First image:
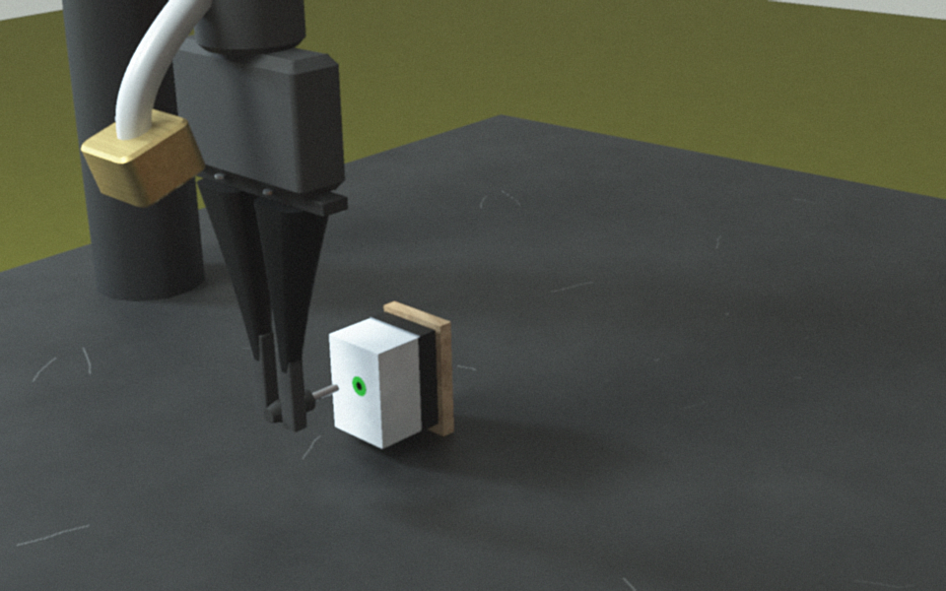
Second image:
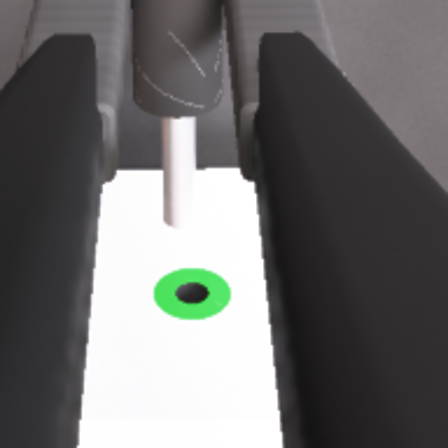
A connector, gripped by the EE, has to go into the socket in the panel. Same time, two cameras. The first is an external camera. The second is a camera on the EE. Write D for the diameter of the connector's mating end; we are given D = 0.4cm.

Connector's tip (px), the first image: [337, 387]
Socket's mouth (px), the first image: [359, 386]
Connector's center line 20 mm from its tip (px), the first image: [305, 400]
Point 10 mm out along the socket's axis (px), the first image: [343, 392]
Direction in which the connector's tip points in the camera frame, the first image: [0.70, -0.28, 0.66]
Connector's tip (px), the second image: [178, 222]
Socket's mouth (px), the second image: [192, 293]
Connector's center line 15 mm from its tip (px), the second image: [177, 117]
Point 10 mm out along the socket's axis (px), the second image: [192, 229]
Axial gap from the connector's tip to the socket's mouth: 14.9 mm
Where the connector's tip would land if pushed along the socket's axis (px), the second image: [179, 321]
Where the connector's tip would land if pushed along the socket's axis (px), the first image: [360, 377]
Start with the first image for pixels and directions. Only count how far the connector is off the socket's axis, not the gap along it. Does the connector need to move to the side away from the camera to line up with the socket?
Yes
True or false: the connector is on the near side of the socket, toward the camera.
True
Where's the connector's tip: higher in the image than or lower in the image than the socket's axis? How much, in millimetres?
3.7 mm higher
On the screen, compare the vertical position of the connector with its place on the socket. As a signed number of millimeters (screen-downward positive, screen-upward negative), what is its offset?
-3.7 mm
